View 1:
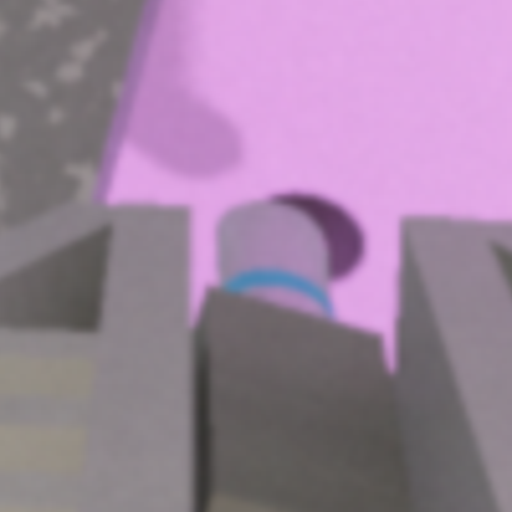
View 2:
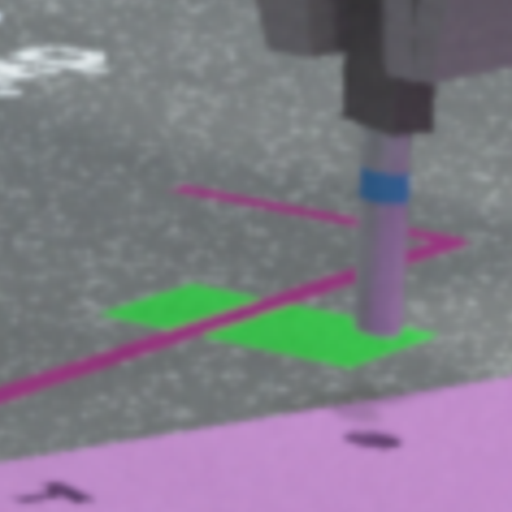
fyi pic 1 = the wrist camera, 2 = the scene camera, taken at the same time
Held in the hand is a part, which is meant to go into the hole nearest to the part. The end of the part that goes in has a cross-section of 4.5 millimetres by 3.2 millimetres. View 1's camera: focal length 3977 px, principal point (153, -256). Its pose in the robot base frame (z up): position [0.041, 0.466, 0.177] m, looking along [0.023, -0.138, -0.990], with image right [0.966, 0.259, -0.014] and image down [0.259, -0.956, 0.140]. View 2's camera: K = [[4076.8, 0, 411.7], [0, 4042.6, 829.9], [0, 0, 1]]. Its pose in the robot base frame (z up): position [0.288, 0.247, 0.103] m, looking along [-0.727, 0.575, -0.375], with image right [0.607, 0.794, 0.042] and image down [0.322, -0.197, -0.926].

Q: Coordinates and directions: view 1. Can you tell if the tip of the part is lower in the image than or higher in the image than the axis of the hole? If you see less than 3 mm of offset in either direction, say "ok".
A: ok
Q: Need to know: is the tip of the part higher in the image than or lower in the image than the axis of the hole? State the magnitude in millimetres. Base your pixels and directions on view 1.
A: higher, 2.1 mm
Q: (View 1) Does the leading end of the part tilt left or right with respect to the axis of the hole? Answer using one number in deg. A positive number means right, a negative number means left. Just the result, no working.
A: -1
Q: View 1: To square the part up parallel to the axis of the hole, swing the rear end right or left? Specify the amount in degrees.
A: left, 1°
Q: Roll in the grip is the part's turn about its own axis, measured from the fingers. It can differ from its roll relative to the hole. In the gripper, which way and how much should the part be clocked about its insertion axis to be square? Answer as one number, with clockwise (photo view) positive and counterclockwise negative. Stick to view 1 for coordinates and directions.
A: -14°
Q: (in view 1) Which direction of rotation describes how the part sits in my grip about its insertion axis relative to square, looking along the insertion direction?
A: Clockwise
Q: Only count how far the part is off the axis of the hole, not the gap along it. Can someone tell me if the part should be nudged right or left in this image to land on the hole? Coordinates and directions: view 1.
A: It should be nudged right.
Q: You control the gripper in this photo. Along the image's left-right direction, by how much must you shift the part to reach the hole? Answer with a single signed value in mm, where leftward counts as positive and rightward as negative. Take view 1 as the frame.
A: -1.5 mm
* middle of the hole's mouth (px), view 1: (304, 239)
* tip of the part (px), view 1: (269, 239)
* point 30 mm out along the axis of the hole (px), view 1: (325, 471)
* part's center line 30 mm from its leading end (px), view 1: (293, 487)
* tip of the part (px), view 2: (377, 330)
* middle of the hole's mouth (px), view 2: (372, 438)
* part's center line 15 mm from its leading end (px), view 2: (386, 132)
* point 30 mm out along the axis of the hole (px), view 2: (388, 38)
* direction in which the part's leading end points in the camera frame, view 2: [-0.05, 0.92, 0.38]
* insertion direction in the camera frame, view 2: [-0.04, 0.93, 0.38]
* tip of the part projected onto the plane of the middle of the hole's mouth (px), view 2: (373, 428)
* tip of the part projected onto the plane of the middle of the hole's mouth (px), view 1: (267, 190)
